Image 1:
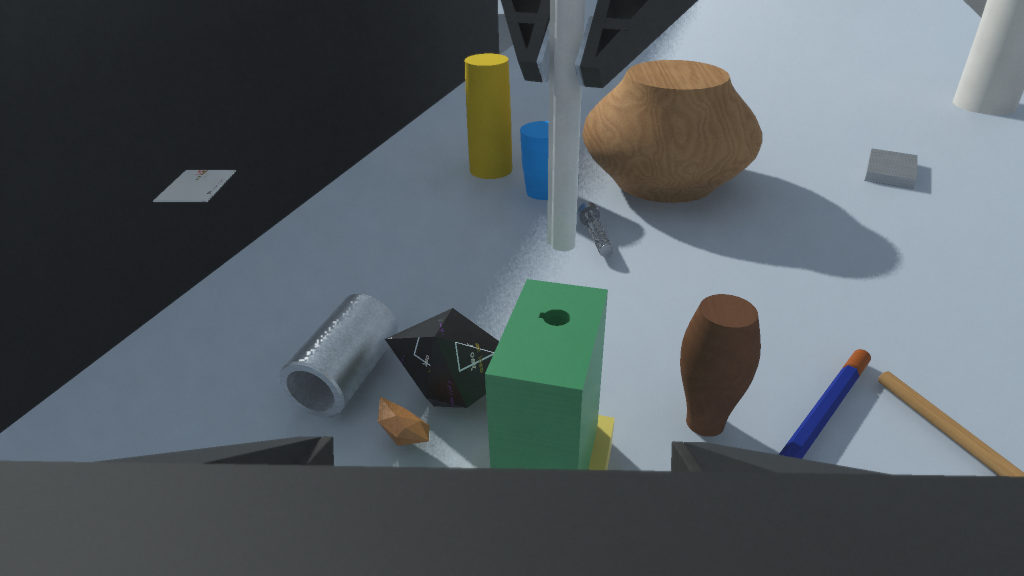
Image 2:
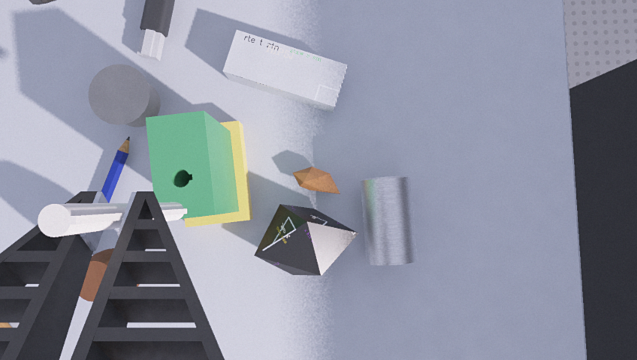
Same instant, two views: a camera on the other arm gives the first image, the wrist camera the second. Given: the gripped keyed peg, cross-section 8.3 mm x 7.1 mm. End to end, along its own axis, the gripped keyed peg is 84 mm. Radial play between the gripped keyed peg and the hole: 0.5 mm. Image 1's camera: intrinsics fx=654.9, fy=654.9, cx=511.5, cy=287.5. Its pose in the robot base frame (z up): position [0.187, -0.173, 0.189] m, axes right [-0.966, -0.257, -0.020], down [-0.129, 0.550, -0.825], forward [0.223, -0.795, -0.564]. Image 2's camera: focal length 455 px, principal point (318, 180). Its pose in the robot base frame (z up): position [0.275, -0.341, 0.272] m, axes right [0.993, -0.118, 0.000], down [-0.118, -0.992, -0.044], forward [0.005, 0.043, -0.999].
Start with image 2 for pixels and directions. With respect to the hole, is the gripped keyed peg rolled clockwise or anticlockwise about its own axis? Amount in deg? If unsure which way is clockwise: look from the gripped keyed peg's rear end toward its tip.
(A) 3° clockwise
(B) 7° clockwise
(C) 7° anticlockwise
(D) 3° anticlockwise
B
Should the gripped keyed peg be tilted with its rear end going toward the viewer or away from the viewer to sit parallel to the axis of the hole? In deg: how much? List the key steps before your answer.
Tip at (175, 211)
50 mm back along its center line: (121, 215)
If it were straight, that would be at (121, 215)
The difference has a component of 0.1 px toward the viewer
At about 3.43 px/mm, that's 0.1 / 3.43 = 0.0 mm
Its rear end leans asin(0.0 / 50) = 0° that way
=> 0°
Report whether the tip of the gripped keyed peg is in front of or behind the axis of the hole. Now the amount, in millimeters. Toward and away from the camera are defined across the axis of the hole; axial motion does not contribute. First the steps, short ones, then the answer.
Image 2: tip at (175, 211), hole at (180, 178)
Image 1: tip at (563, 245), hole at (556, 317)
Let g be the gap along the axis, d the offset away from image 2's camera, and s the offset downward in image 2
s ≈ 13.8 mm
In image 2 it looks 0.0 mm out along the axis: 0.29 g + 0.95 d - 0.11 s = 0.0
In image 1 it looks 21.4 mm out along the axis: 0.8 g - 0.21 d + 0.56 s = 21.4
Solving: g = 16.2 mm, d = -3.4 mm
=> 3.4 mm in front
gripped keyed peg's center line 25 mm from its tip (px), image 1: (565, 166)
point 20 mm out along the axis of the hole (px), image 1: (558, 259)
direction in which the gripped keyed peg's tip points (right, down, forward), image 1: [0.02, 0.83, 0.56]
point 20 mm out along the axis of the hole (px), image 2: (165, 175)
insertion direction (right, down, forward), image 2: [0.00, 0.04, 1.00]
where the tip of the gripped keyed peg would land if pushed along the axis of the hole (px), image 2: (186, 210)
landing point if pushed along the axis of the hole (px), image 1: (562, 290)
